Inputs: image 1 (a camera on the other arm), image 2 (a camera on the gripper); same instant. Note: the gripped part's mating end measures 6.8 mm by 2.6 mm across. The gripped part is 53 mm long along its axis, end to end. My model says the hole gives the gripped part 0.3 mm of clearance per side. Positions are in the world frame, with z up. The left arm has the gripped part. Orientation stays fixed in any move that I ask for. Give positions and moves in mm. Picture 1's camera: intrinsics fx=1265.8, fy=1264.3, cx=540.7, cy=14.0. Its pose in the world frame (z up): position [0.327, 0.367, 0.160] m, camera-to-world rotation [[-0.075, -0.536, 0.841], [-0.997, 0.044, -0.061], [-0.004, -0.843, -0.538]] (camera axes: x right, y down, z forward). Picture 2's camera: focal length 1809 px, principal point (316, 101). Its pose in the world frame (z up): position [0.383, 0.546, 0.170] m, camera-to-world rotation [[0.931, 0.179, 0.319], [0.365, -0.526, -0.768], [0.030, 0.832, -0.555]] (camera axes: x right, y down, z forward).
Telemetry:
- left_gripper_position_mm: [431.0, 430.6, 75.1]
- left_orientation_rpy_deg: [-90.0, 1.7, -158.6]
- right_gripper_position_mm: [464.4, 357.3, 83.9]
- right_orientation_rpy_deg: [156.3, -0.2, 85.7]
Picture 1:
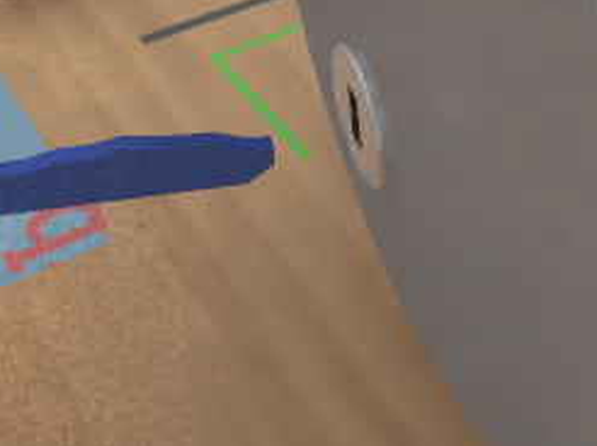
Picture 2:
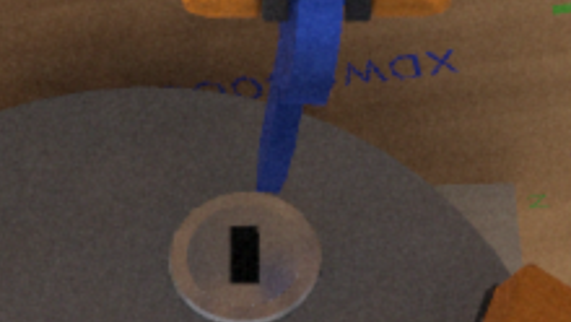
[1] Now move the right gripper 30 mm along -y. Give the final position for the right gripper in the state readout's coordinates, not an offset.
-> [464.4, 327.3, 83.9]
